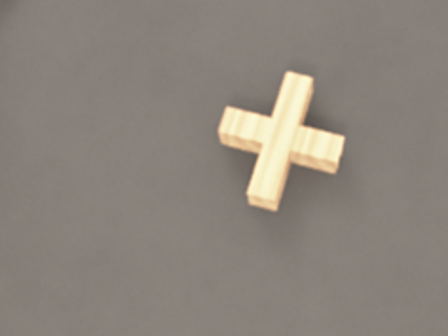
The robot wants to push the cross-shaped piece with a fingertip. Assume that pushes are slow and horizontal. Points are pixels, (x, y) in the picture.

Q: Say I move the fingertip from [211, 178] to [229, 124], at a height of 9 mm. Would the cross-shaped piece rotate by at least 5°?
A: Yes.
